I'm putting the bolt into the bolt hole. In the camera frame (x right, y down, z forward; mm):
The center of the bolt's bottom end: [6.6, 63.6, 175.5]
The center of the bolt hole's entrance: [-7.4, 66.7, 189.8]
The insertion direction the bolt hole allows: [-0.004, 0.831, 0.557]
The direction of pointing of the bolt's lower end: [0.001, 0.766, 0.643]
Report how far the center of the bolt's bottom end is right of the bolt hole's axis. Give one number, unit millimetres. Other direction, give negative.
+14.0
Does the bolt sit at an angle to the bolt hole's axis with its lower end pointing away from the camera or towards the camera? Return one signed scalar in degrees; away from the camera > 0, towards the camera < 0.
+6
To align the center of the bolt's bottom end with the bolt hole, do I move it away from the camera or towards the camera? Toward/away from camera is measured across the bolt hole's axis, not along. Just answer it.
Away
